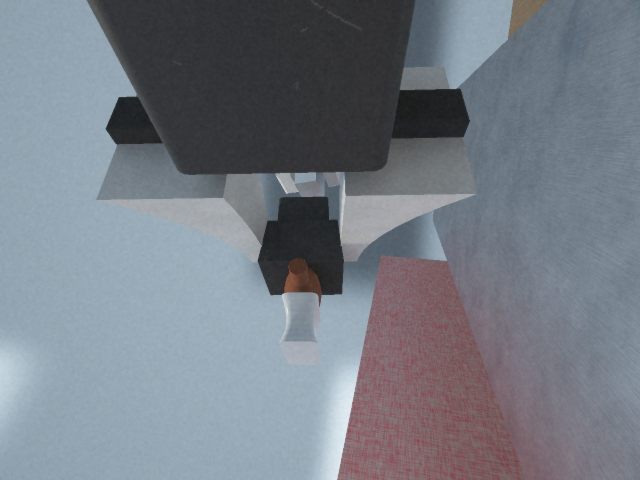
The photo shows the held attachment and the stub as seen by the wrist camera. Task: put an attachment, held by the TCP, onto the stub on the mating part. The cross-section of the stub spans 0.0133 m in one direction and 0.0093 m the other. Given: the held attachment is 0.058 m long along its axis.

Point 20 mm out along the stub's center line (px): (308, 231)
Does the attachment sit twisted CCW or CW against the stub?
It sits twisted 14° CW.
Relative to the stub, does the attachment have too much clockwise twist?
Yes.
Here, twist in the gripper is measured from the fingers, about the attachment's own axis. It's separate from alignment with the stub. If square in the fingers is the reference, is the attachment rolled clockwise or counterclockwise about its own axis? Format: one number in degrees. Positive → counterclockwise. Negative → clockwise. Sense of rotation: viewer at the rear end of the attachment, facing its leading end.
0
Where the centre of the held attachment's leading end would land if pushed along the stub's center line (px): (306, 192)
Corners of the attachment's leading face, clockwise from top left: (278, 196), (328, 196), (329, 228), (285, 228)
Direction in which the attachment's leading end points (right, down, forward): [0.00, -0.86, 0.51]
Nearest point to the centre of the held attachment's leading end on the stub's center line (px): (309, 213)
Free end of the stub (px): (309, 191)
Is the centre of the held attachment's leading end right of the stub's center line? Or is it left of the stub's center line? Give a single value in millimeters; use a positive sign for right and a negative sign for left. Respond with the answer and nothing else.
-1
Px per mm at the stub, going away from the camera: 1.4
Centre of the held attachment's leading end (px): (305, 213)
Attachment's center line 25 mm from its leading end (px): (303, 267)
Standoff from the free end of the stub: 11 mm
